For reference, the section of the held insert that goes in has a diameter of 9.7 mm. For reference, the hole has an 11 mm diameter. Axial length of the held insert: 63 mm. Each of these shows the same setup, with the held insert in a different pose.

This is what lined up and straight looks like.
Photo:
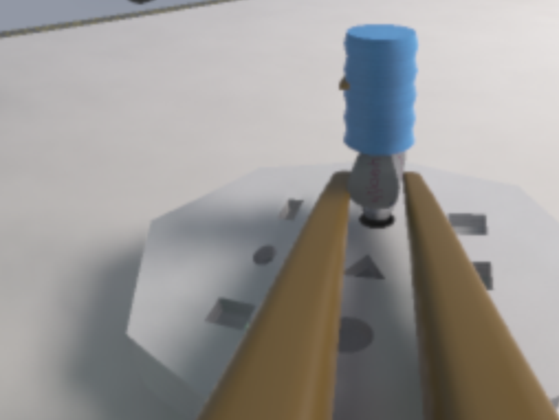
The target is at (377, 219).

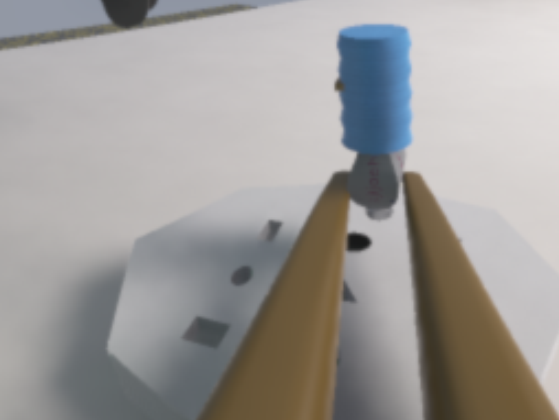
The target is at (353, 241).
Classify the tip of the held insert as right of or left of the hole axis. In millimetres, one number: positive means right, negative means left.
8.3
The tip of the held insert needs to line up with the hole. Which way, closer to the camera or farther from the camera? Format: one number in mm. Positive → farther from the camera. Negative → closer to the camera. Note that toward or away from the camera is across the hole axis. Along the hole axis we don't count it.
0.3
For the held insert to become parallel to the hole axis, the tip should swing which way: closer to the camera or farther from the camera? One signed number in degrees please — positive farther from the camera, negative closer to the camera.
0
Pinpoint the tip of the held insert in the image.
(379, 213)
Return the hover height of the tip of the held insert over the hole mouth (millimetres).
12.2 mm

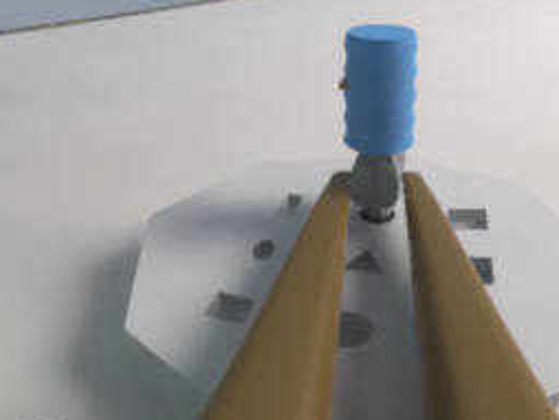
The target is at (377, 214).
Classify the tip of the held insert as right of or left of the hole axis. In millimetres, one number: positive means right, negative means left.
0.0
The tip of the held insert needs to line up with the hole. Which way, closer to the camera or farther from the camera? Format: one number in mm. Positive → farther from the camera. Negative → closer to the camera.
0.0
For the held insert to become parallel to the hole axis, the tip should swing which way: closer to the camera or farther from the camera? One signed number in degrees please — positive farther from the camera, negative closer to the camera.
0
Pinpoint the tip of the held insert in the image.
(377, 213)
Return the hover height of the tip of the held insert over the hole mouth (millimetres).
0.2 mm

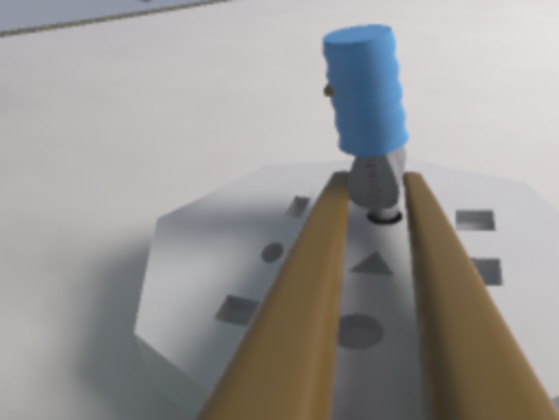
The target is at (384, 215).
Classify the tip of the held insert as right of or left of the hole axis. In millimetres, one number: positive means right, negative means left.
0.0
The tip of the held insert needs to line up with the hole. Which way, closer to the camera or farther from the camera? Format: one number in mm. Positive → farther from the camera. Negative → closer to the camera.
-0.1
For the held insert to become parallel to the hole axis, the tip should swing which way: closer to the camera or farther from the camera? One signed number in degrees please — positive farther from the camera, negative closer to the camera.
-1
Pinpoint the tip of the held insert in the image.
(384, 213)
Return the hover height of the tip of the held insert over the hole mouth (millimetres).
1.0 mm

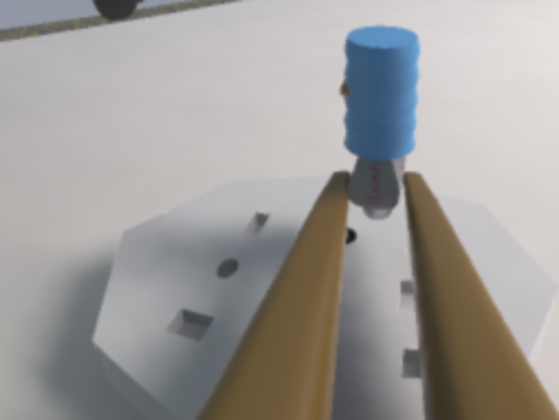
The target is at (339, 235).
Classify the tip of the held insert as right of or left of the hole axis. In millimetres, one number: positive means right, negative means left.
12.5
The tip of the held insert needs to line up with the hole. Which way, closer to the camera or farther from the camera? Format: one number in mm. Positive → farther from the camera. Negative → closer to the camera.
0.5
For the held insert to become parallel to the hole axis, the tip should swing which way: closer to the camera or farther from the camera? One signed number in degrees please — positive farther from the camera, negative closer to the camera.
-4
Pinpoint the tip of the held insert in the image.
(377, 212)
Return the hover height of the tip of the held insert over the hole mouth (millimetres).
10.2 mm

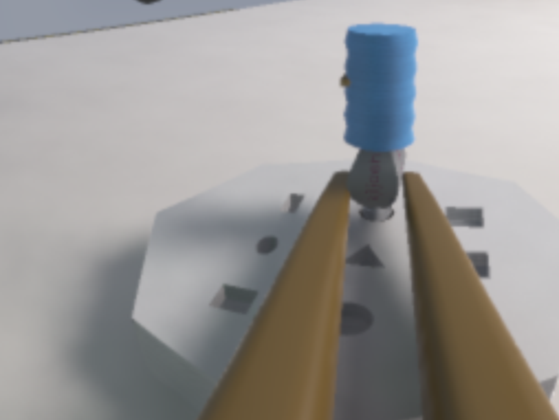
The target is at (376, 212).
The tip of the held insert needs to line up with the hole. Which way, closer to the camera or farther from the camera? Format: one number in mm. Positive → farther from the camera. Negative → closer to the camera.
5.6
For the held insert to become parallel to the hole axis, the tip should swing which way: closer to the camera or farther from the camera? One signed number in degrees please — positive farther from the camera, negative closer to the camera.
2
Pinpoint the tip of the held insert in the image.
(376, 214)
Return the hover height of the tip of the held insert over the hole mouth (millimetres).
2.6 mm

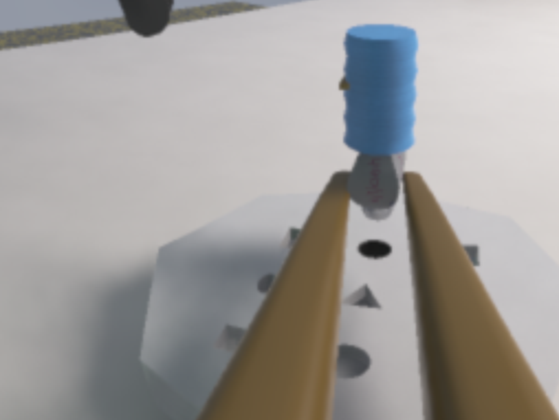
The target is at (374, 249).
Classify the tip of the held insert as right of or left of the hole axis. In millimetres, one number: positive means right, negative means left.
0.3
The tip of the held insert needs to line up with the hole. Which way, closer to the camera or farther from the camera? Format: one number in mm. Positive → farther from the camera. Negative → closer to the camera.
3.1
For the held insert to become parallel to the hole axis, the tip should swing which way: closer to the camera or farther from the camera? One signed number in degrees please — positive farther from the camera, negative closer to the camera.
-1
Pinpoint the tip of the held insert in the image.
(377, 213)
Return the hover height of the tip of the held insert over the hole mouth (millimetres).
17.3 mm

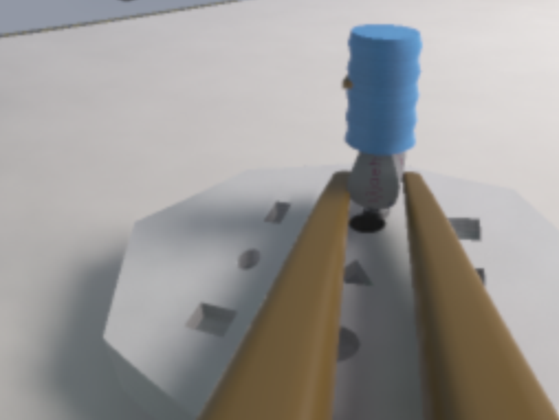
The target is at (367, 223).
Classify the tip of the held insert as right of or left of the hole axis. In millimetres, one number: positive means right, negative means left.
2.8
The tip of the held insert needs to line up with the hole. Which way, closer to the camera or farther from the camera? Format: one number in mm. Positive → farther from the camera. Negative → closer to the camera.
-5.5
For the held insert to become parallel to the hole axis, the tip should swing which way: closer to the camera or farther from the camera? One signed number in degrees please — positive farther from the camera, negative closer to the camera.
0
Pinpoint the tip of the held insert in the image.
(375, 213)
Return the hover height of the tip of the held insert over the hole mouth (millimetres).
0.3 mm
